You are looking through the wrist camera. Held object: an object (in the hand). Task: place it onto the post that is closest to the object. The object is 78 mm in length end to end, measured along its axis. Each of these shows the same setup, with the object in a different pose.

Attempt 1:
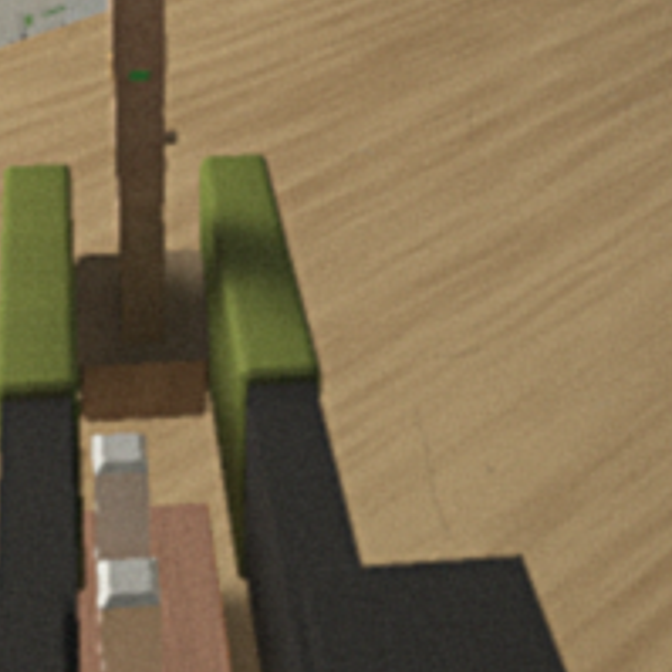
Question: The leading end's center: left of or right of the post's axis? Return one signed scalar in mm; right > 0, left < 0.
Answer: 2
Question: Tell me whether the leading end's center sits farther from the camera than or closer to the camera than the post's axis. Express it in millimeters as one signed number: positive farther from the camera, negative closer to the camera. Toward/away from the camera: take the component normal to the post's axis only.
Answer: 4
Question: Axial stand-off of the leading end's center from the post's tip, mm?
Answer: 27 mm

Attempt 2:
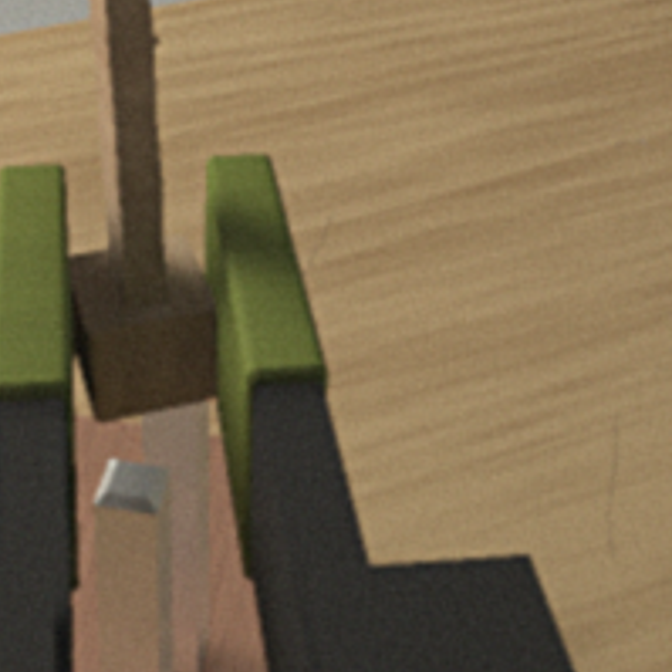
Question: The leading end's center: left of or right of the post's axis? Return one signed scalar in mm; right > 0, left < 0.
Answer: 2
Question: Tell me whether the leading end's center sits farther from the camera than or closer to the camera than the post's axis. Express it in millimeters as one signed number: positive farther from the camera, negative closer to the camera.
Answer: 4
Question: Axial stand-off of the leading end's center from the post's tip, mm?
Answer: 11 mm

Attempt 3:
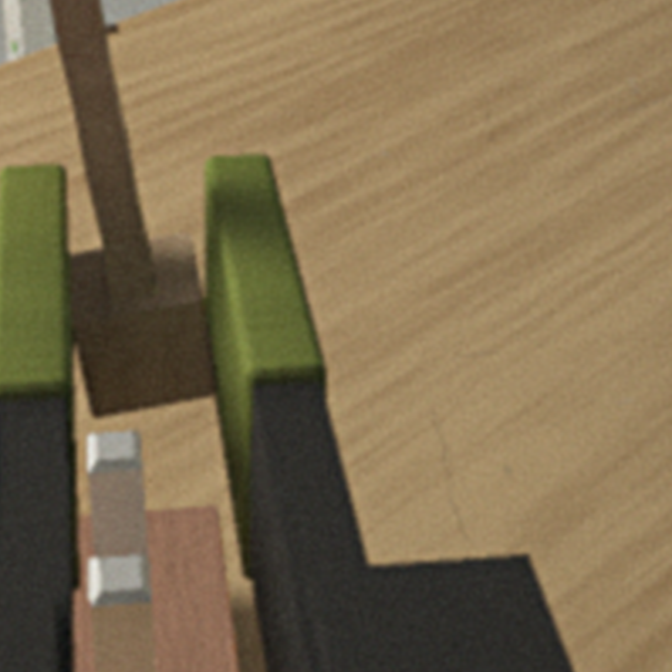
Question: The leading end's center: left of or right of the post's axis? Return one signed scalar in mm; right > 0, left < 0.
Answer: 5
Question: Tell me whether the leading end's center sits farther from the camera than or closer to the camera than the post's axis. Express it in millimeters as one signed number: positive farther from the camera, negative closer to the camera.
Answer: 0
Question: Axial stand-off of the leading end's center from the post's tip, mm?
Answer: 28 mm

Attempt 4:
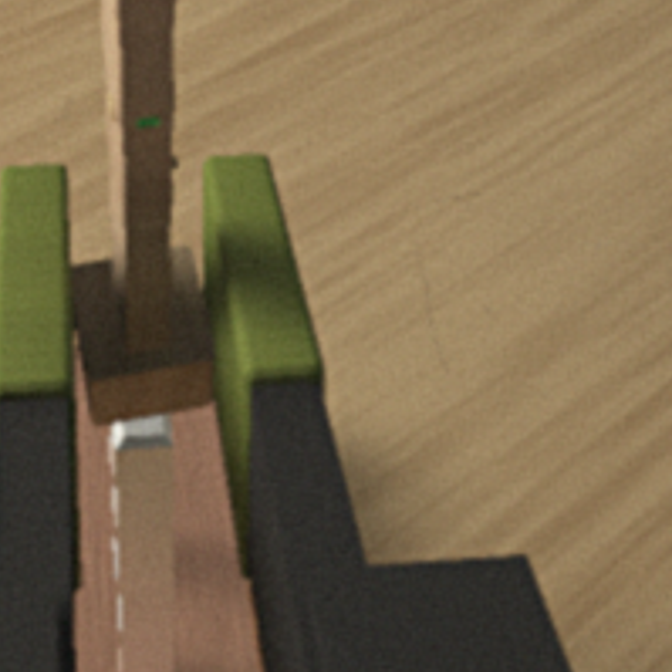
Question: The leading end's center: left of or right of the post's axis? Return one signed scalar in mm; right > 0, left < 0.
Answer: 0
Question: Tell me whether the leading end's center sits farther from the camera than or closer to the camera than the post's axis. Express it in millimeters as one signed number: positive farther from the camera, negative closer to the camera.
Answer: -4
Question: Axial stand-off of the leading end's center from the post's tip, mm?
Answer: 13 mm

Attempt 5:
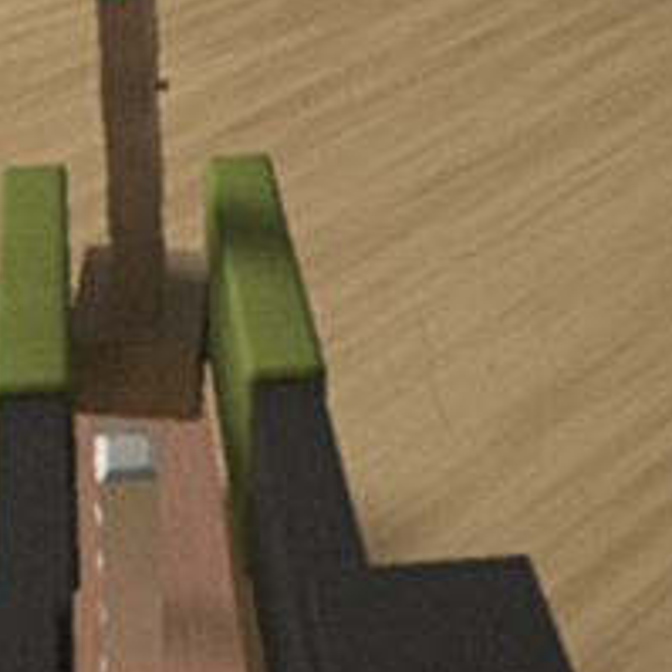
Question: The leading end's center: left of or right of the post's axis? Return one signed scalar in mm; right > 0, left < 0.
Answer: 2
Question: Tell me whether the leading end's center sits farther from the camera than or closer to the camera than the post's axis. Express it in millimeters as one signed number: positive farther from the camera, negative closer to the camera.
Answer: 0
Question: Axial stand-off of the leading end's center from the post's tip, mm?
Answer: 12 mm

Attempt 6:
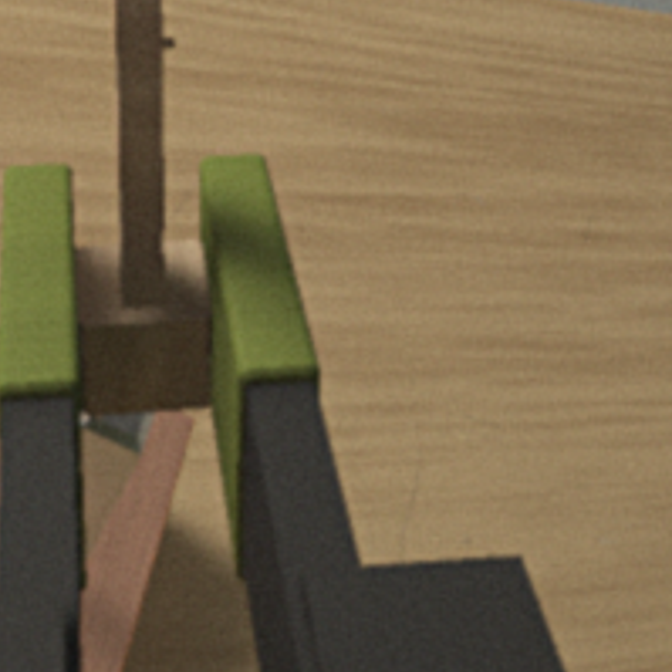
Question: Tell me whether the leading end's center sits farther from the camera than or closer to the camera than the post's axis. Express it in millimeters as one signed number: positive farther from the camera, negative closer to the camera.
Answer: 0
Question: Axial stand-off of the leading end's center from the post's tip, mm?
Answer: 6 mm
